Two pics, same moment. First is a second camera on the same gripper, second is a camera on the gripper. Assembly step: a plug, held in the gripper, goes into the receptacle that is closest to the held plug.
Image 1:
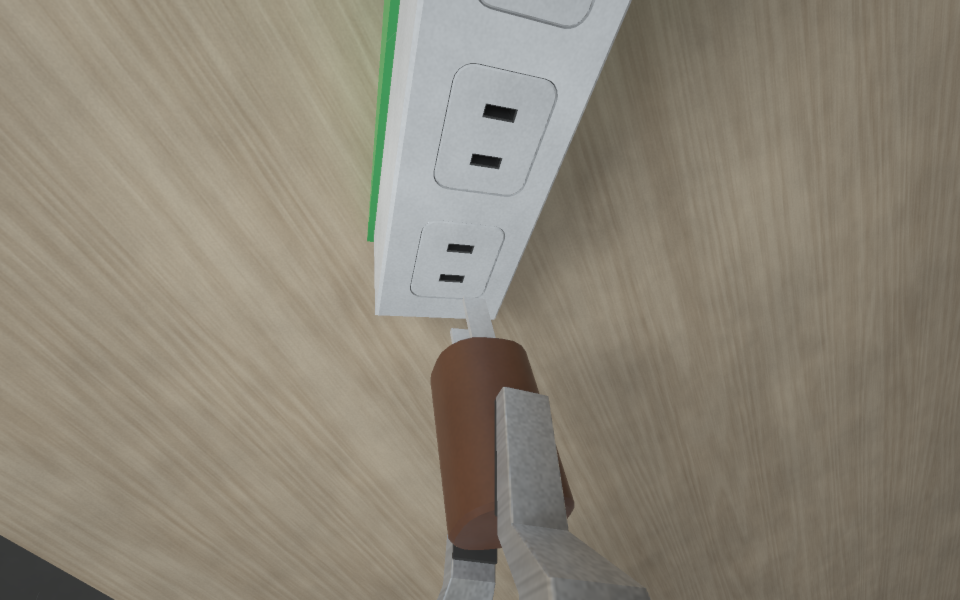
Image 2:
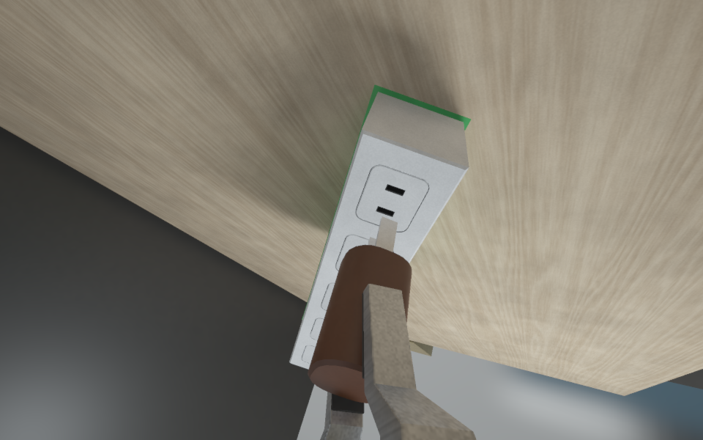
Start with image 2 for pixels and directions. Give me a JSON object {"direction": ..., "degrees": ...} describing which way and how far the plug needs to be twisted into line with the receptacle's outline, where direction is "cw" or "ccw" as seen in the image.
{"direction": "ccw", "degrees": 4}

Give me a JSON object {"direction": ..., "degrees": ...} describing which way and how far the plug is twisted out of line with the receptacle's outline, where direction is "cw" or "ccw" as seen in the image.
{"direction": "cw", "degrees": 4}

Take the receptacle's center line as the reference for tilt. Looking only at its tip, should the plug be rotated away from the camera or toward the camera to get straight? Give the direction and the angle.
Away from the camera, 3°

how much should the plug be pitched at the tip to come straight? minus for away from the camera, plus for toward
-3°

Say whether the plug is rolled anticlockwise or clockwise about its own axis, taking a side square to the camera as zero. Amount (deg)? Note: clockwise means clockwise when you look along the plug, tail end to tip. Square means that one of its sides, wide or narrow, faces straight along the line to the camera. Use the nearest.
clockwise, 14°

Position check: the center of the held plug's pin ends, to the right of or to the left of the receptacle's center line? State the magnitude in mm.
left, 0.4 mm
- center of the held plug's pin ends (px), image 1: (466, 314)
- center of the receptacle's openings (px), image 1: (455, 264)
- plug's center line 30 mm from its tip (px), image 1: (486, 405)
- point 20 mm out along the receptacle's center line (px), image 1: (465, 311)
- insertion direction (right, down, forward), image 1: [-0.17, -0.73, 0.66]
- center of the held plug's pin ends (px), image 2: (382, 230)
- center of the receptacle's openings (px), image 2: (390, 201)
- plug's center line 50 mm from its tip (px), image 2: (357, 357)
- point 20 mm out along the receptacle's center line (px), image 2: (383, 231)
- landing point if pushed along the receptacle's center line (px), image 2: (389, 199)
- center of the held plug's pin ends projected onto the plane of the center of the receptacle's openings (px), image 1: (457, 266)
